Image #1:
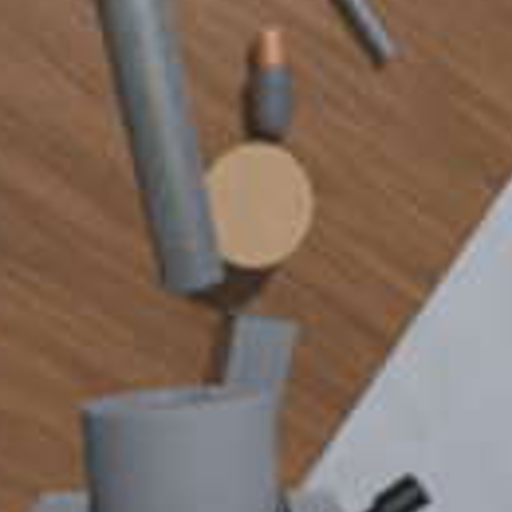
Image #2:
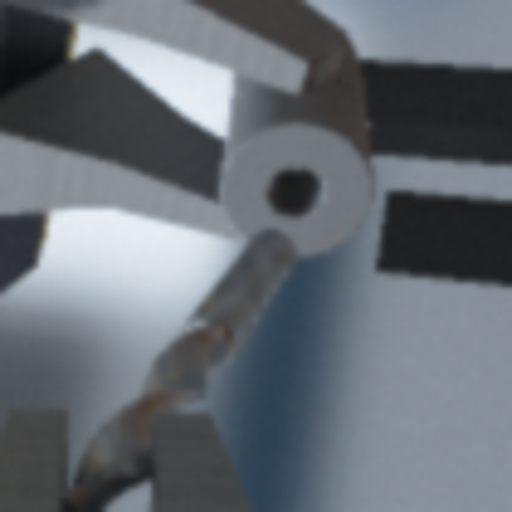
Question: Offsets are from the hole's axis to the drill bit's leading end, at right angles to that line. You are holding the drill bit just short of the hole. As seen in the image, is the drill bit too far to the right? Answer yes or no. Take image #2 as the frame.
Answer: No
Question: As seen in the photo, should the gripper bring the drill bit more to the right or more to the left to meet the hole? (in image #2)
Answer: It should bring it more to the right.
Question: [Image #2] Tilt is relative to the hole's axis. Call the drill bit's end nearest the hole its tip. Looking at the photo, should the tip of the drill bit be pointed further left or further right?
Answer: It should be pointed further left.
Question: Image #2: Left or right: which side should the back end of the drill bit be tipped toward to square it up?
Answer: Right
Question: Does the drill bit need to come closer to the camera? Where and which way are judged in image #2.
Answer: Yes.
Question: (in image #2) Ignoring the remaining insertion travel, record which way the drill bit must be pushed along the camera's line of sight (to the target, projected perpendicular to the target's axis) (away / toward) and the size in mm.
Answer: Toward, 2.5 mm
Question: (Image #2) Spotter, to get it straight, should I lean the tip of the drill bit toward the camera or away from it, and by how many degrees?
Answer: Toward the camera, 11.5°
